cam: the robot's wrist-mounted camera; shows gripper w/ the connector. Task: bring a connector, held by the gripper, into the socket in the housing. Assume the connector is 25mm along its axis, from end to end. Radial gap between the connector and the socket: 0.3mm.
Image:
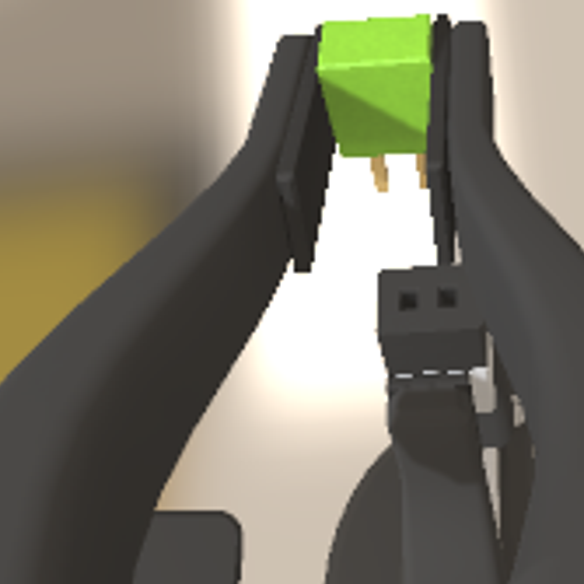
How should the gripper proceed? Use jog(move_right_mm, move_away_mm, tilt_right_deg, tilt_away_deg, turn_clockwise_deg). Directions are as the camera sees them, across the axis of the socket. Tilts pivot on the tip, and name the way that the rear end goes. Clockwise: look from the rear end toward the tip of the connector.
jog(0.0, 0.0, 0, 0, 0)
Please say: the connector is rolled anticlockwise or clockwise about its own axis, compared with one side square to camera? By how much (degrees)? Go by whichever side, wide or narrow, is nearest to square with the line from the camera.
13° clockwise
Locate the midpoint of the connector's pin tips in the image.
(405, 184)
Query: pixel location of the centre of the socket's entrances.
(428, 297)
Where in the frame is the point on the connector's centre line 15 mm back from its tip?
(388, 102)
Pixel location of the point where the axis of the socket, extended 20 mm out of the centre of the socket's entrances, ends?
(410, 210)
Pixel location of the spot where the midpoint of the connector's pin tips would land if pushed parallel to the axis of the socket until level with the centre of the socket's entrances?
(428, 297)
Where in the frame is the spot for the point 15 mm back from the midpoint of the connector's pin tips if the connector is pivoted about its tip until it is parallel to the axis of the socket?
(388, 102)
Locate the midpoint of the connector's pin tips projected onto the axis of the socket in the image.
(405, 184)
